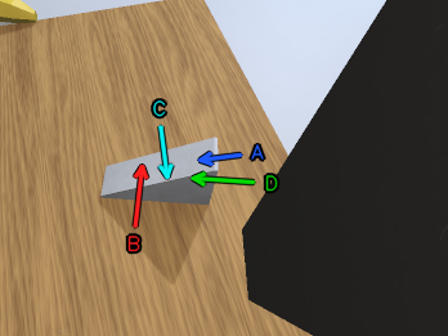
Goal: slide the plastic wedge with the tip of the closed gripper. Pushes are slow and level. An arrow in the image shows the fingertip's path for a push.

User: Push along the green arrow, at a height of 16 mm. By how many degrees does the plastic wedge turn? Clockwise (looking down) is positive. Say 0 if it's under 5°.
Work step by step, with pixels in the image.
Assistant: The push goes from [253, 182] to [193, 178].
In the image, it goes mostly left.
The center of mass is at [172, 176].
The push's line passes through the center of mass.
Pushing left, through the center of mass, slides it with almost no turn.
Answer: 0
